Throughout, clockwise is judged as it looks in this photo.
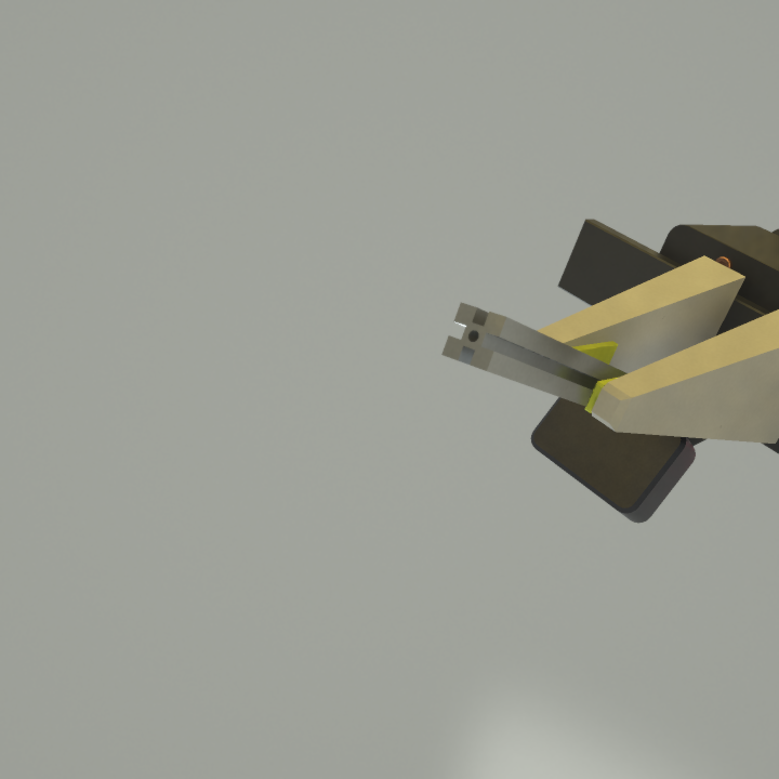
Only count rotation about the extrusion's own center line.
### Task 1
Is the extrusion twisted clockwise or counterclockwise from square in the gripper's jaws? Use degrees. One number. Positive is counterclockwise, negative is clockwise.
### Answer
13

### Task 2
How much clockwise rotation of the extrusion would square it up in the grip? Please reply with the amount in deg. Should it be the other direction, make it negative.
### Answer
13
